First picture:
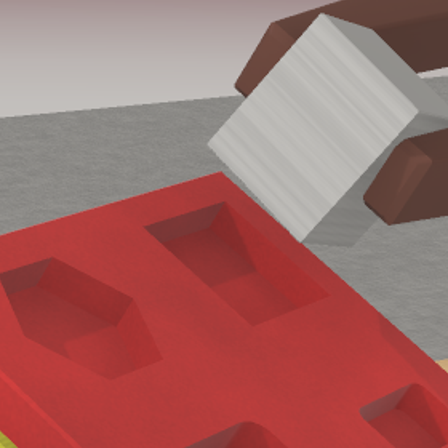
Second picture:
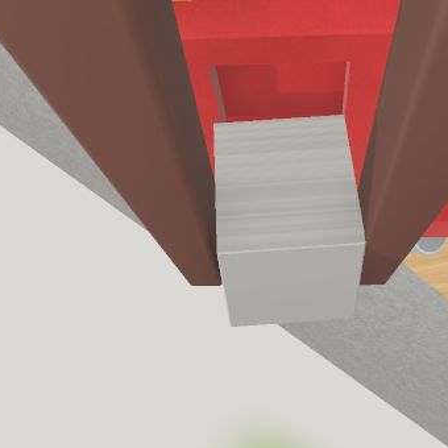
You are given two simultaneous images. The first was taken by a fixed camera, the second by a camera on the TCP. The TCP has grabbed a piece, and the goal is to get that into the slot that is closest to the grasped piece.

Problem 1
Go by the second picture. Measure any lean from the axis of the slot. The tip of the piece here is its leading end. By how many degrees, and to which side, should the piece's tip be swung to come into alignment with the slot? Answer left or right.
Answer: 4 degrees, right
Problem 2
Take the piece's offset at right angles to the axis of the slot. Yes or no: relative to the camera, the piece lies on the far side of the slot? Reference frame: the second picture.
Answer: No
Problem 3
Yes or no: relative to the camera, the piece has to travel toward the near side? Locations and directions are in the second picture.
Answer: No
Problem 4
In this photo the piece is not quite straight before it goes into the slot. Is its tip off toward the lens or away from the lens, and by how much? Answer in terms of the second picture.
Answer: Away from the lens, 15°
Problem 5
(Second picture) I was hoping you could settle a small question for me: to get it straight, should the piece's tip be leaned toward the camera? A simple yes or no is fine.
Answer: Yes
